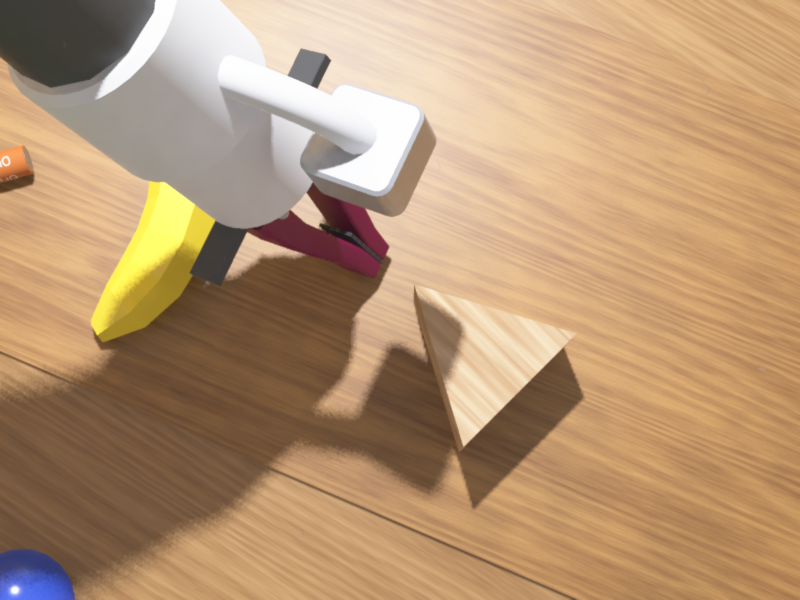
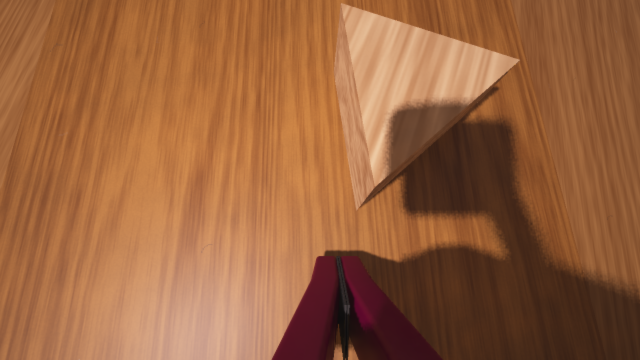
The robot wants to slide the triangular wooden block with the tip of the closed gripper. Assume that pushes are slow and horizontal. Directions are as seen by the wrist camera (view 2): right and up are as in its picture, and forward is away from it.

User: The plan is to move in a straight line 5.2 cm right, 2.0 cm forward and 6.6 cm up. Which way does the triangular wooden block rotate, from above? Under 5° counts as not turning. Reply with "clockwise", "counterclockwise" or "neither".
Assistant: counterclockwise

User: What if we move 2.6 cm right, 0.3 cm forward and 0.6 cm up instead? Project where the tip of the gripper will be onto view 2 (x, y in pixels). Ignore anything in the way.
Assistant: [398, 260]

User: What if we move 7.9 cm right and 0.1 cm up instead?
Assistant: [528, 273]
